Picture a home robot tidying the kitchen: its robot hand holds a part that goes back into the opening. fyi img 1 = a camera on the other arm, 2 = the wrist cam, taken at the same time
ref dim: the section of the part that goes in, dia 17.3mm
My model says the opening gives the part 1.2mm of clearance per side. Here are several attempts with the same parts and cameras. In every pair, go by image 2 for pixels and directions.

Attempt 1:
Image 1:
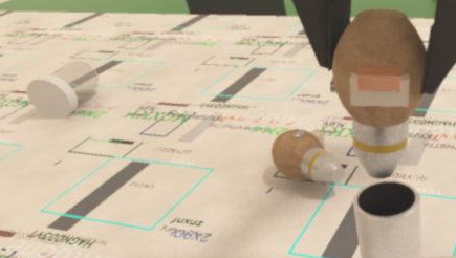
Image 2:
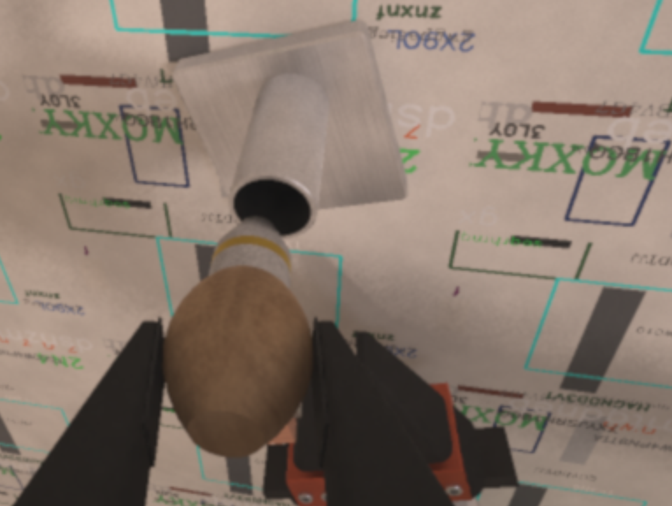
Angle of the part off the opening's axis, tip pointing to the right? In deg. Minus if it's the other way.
-3
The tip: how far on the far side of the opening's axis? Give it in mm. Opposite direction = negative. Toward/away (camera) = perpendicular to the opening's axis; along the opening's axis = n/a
-1.3
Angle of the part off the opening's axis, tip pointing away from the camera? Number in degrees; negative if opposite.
6
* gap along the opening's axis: 9.0 mm

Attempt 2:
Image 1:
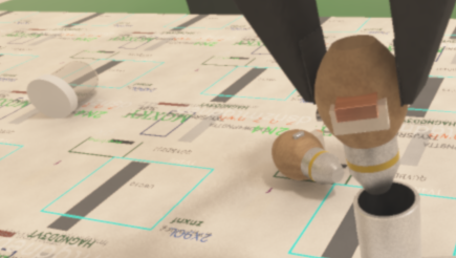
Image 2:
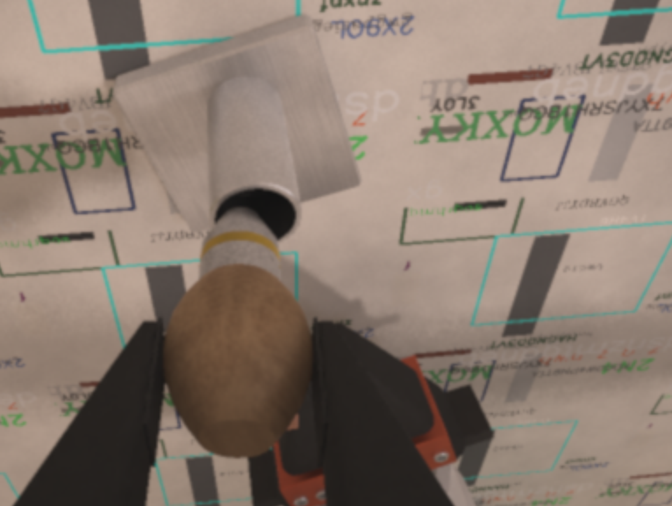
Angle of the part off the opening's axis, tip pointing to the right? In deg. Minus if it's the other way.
4
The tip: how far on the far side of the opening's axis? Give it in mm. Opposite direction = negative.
-2.4
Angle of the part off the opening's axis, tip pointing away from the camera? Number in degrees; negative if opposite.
0
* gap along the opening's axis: 2.3 mm

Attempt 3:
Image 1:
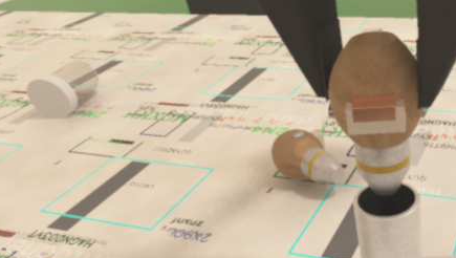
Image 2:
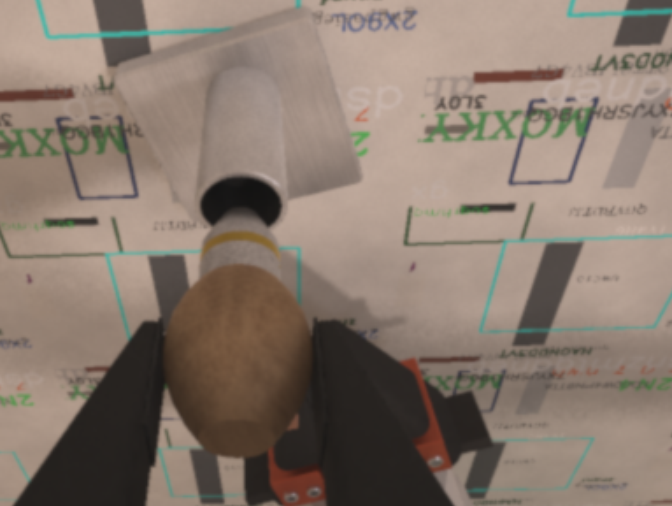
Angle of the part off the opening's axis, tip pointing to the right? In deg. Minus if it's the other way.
0
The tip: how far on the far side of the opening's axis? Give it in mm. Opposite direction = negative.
0.0
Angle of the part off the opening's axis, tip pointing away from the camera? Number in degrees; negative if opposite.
0
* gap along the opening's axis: 4.2 mm
